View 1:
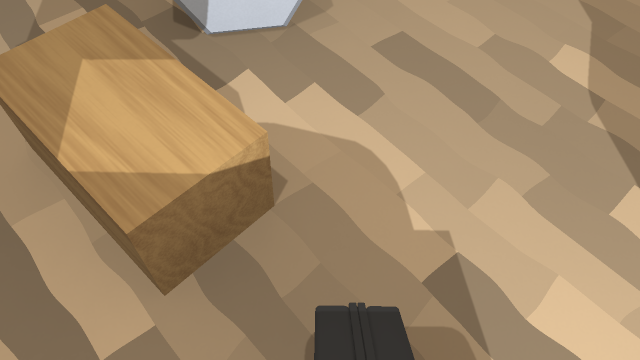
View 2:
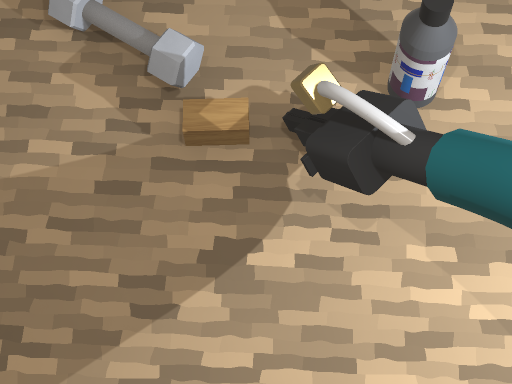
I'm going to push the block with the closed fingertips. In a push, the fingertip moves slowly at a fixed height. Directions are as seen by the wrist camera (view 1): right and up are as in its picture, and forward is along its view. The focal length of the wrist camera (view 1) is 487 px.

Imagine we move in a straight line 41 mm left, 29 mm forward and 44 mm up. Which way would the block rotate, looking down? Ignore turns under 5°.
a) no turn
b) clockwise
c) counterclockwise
c

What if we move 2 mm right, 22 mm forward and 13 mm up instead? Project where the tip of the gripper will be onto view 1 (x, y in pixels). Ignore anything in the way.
[357, 262]
